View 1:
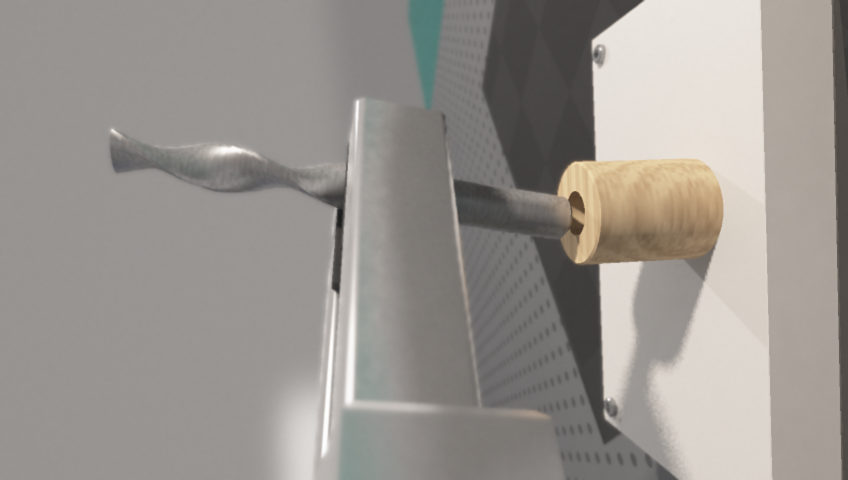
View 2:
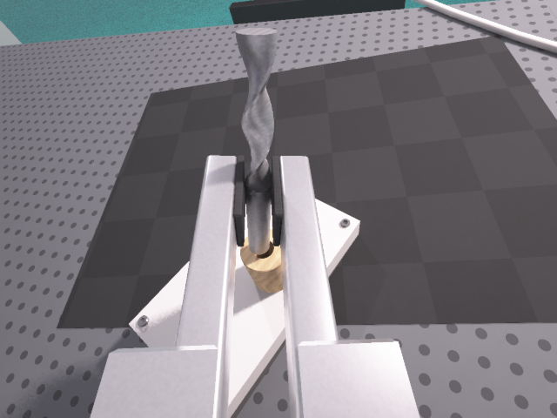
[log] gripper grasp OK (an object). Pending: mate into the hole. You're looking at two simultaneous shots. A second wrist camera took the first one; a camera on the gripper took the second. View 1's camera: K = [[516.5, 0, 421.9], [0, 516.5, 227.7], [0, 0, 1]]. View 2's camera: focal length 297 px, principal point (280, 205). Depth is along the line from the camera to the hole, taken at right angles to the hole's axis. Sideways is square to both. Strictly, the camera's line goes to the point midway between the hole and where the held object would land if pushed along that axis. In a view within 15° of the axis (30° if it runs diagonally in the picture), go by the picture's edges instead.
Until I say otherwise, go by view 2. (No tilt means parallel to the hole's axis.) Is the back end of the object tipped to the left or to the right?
right

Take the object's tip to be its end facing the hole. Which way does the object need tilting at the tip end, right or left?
Right

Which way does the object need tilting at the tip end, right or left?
Right

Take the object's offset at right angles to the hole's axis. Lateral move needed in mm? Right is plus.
1.4 mm

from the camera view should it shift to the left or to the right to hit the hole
to the right
